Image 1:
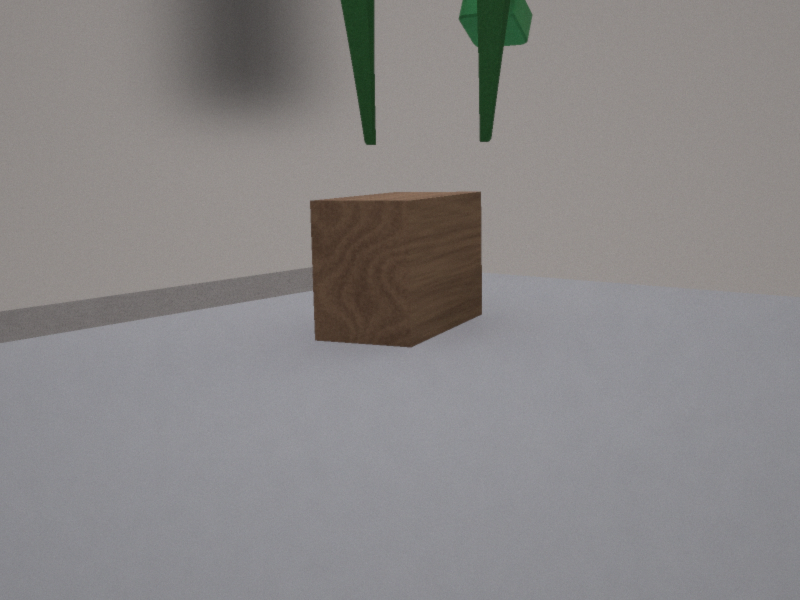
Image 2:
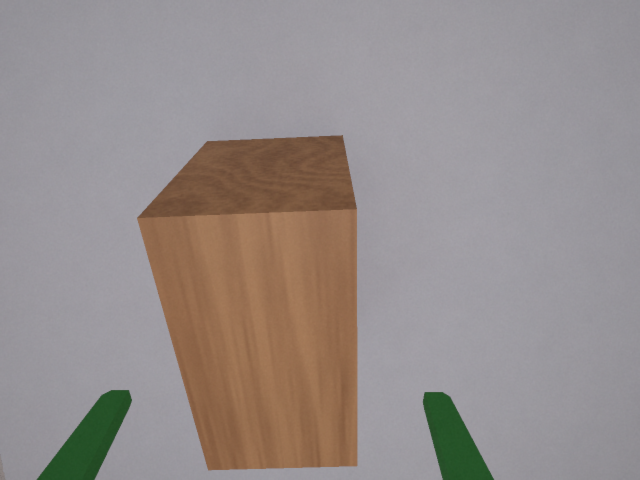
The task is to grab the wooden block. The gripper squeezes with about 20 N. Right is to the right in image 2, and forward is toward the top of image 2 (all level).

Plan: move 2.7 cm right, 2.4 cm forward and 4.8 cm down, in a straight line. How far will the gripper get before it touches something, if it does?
About 4.0 cm

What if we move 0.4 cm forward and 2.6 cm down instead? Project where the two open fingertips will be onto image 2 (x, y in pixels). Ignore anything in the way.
(162, 317) and (406, 318)

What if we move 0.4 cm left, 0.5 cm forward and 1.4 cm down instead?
(133, 340) and (399, 342)
